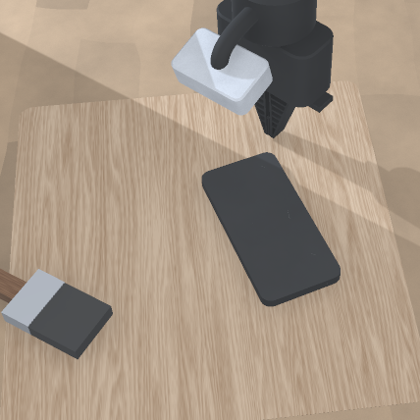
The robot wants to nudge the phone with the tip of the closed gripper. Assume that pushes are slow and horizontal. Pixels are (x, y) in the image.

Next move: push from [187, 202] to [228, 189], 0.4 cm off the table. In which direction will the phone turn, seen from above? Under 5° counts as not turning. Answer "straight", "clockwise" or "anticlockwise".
clockwise
